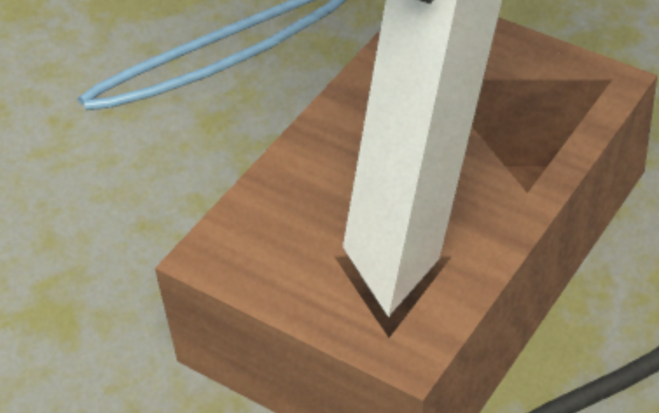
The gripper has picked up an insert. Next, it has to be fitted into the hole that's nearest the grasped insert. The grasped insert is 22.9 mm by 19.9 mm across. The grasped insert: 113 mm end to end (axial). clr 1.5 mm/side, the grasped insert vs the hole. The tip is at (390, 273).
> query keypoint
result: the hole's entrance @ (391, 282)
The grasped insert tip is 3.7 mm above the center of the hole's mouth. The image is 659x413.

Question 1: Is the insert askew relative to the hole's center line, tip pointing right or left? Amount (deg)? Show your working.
Tip at (390, 273)
50 mm back along its center line: (424, 111)
If it were straight, that would be at (381, 118)
The difference has a component of 43.5 px right
At about 4.82 px/mm, that's 43.5 / 4.82 = 9.0 mm
Its upper end leans asin(9.0 / 50) = 10° that way, so its tip points left
=> 10° left

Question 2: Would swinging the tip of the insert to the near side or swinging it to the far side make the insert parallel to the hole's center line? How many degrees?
3° to the far side

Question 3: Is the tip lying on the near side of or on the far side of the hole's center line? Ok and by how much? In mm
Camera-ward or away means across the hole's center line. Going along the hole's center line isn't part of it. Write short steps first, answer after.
Tip at (390, 273), hole at (391, 282)
Gap along the axis ≈ 3.7 mm
Pushed straight in, it lands at (390, 283)
Its miss has a component of 0.7 px to the near side
Scale that way ≈ 3.31 px/mm
Offset = 0.7 / 3.31 = 0.2 mm
=> 0.2 mm to the near side

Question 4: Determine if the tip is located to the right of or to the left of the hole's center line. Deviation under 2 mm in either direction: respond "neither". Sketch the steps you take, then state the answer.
Tip at (390, 273), hole at (391, 282)
Gap along the axis ≈ 3.7 mm
Pushed straight in, it lands at (390, 283)
Its miss has a component of 0.7 px left
Scale that way ≈ 4.27 px/mm
Offset = 0.7 / 4.27 = 0.2 mm
=> neither

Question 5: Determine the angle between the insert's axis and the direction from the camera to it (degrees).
44

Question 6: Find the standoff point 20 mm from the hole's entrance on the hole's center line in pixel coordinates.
(388, 225)

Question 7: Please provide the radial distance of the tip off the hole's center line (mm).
0.3
